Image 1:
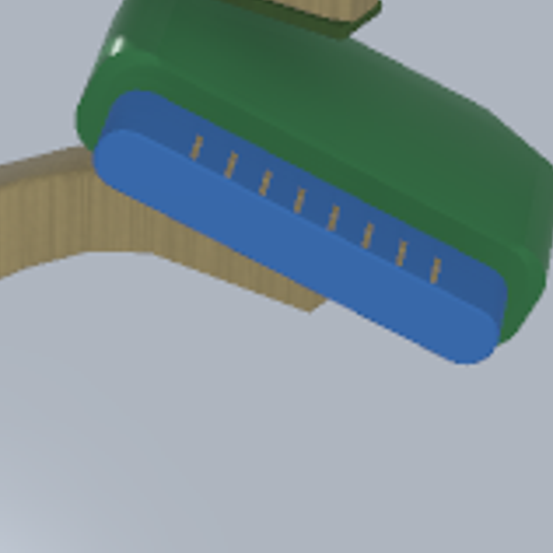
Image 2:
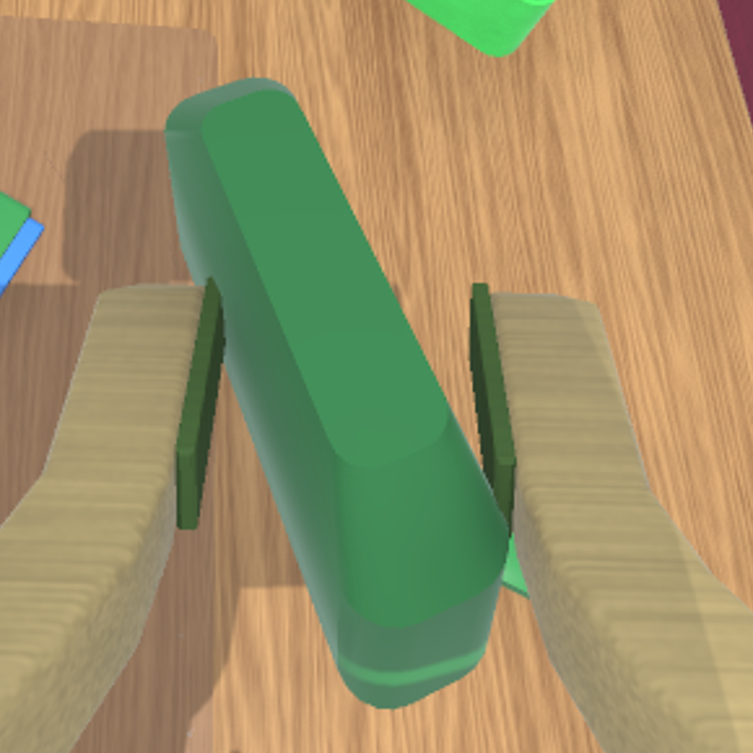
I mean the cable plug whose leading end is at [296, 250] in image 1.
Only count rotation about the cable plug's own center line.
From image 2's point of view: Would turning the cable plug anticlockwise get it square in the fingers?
No

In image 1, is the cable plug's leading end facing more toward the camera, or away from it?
Toward
